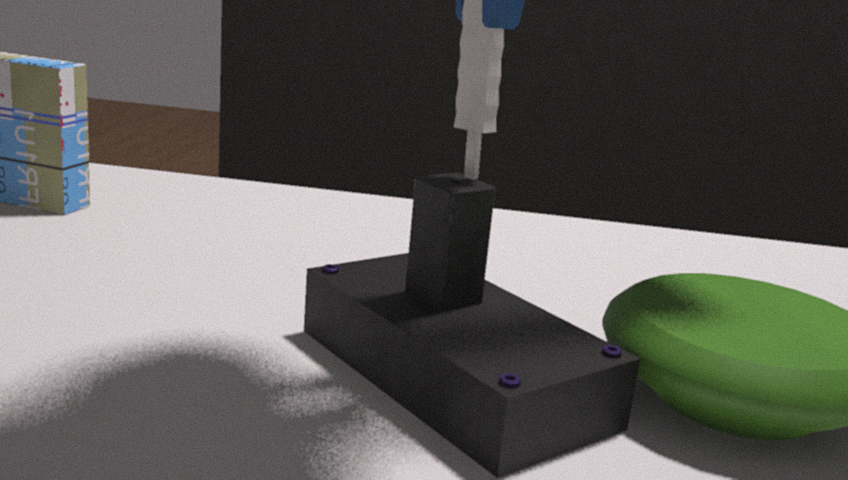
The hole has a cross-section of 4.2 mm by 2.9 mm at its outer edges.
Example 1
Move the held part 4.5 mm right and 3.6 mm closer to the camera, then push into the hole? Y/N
No. That move goes the wrong way. Turn the held part 8° clockwise, as seen from its back end. Shift the held part 4.5 mm left and 3.6 mm closer to the camera. Then slide it straight in.
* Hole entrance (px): (455, 181)
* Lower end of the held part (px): (470, 177)
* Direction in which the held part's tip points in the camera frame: [-0.06, 0.96, 0.27]
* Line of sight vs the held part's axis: 78°
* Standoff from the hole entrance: 0.8 mm
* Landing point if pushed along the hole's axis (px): (470, 180)
